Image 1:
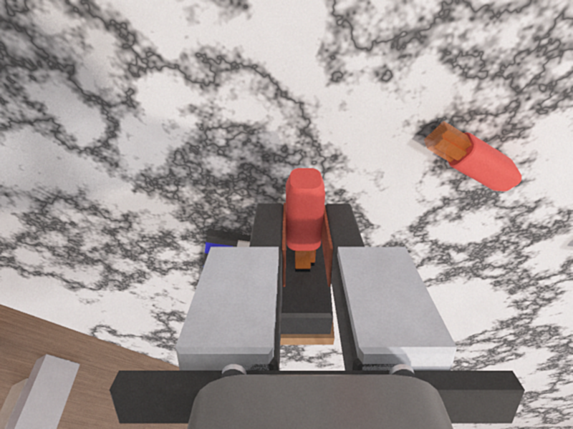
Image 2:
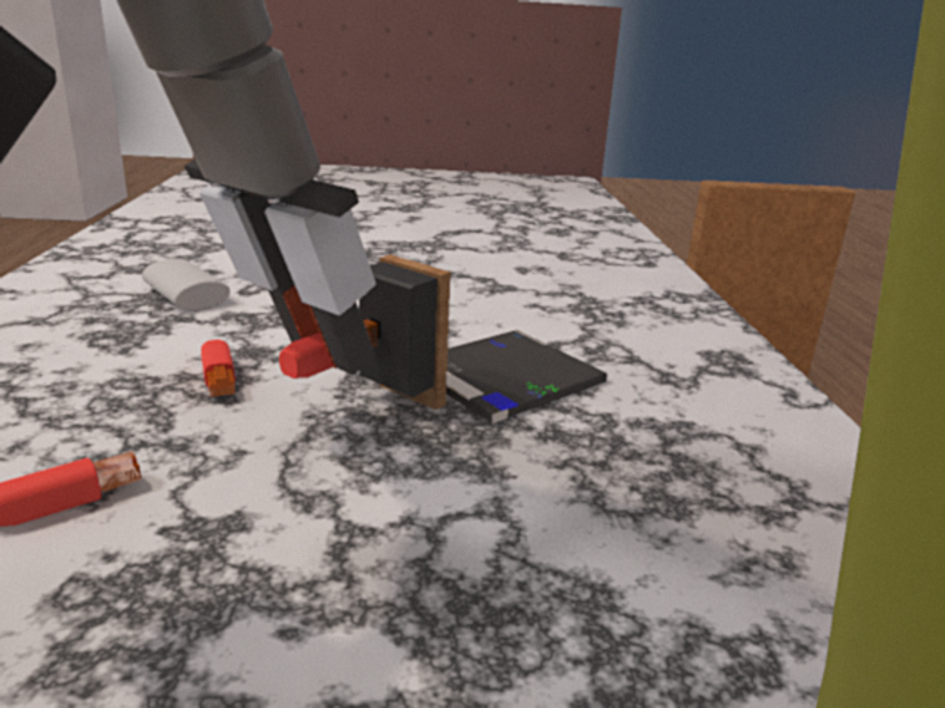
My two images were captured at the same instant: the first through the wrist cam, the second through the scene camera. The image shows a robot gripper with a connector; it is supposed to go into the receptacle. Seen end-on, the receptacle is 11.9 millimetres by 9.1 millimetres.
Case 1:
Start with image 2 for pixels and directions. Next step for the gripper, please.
It's lined up and straight, so slide it straight in.
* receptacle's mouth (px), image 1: [302, 261]
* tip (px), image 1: [302, 258]
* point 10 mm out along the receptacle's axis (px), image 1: [303, 248]
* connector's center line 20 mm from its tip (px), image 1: [303, 230]
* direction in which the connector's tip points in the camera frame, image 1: [0.00, 0.67, 0.74]
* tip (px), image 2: [372, 332]
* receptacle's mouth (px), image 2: [375, 331]
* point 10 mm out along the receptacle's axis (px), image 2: [360, 337]
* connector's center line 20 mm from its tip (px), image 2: [340, 344]
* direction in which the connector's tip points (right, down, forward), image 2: [0.59, -0.29, 0.75]
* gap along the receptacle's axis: 2.3 mm
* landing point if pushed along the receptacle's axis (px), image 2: [375, 331]
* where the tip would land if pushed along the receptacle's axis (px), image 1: [302, 261]
